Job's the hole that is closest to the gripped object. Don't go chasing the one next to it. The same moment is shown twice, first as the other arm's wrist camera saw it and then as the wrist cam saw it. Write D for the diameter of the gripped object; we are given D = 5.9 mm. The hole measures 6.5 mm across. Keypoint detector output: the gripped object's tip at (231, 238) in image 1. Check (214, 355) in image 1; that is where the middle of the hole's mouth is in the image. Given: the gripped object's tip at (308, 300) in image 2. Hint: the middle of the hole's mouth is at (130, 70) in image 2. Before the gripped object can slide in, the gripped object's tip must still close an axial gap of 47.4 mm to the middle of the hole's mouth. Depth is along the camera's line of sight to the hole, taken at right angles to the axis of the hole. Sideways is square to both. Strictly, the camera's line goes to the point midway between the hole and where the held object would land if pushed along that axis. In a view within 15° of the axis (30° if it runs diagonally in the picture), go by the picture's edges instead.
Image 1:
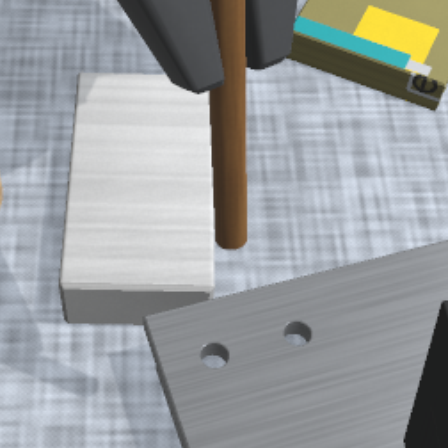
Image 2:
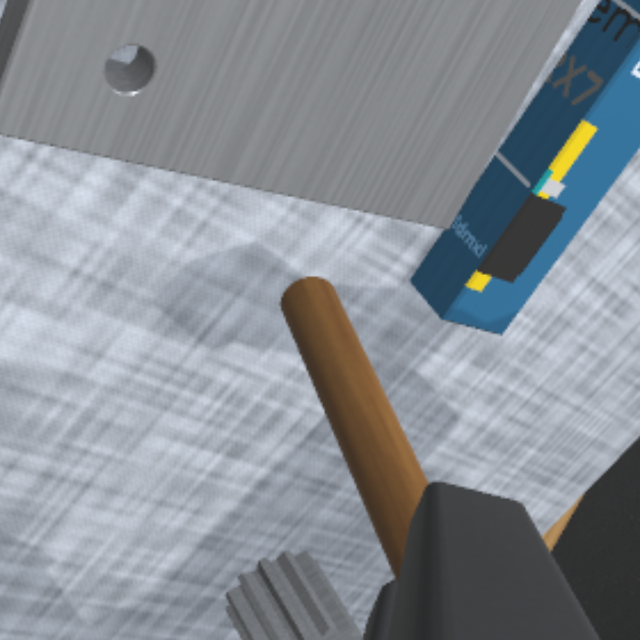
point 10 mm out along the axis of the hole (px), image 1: (217, 333)
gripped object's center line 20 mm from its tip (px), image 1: (228, 153)
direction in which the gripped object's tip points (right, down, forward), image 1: [0.04, 0.67, 0.74]
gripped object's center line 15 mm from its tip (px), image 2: (350, 393)
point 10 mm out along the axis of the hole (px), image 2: (160, 111)
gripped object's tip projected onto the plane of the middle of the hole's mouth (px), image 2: (140, 73)
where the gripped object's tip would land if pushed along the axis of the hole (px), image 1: (216, 360)

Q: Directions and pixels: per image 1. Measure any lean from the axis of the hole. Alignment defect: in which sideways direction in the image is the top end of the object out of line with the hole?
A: Left

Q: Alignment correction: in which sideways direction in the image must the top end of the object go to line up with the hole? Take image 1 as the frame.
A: Right

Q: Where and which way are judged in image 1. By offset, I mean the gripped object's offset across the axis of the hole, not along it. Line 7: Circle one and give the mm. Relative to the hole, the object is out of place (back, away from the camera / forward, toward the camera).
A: Forward, toward the camera, 1 mm

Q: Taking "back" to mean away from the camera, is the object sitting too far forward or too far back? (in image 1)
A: too far forward

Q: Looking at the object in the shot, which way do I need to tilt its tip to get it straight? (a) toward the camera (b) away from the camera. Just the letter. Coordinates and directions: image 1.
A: b

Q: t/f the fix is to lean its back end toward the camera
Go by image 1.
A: true

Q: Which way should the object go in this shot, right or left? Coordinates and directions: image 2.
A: It should go left.

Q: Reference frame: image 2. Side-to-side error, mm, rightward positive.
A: 1 mm

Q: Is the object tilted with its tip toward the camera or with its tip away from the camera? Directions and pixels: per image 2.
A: It's tilted 8.6° with its tip away from the camera.
